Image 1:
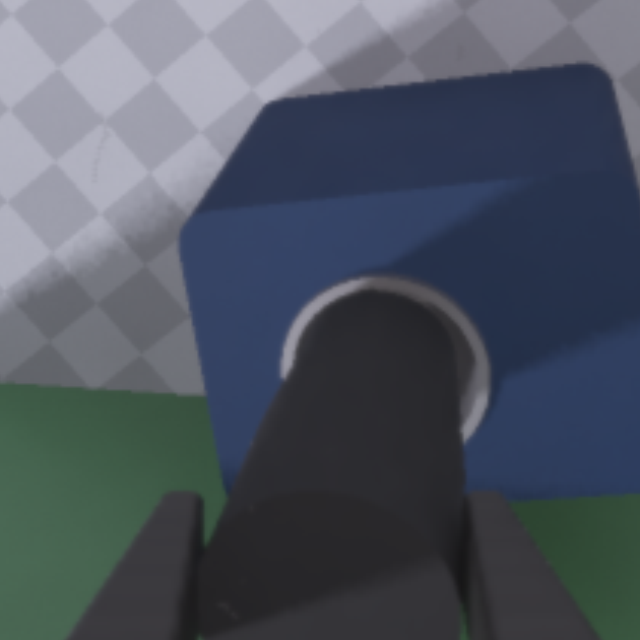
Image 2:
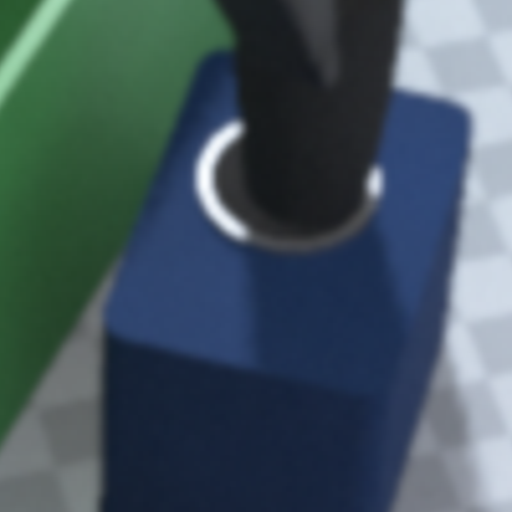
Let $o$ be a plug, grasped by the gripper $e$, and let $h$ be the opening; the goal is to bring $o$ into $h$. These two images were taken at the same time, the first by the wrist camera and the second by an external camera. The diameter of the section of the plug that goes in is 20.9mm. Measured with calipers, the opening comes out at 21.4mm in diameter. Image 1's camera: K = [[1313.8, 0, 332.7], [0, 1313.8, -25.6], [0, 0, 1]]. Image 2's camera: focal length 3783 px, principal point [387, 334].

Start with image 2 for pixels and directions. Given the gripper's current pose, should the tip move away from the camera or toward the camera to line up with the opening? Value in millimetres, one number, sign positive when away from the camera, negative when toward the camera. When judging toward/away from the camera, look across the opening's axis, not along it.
0.6

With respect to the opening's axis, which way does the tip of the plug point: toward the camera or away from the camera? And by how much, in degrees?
0°
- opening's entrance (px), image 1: [384, 375]
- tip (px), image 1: [381, 360]
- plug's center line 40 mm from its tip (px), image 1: [330, 591]
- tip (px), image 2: [307, 179]
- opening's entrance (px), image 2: [289, 180]
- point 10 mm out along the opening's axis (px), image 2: [293, 130]
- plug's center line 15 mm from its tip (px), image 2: [312, 103]
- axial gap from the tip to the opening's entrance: 1.1 mm
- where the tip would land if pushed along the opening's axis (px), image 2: [306, 184]
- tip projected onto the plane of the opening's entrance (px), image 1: [382, 356]
